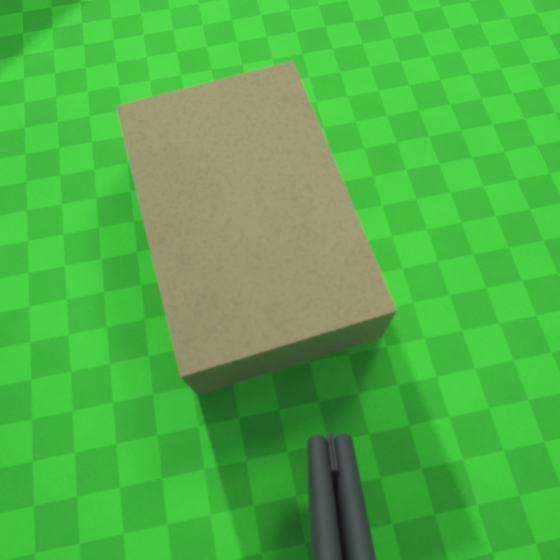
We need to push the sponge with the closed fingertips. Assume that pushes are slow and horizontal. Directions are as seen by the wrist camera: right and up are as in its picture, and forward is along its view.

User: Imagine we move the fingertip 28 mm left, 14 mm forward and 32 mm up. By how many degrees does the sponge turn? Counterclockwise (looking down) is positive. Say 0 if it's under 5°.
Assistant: -11
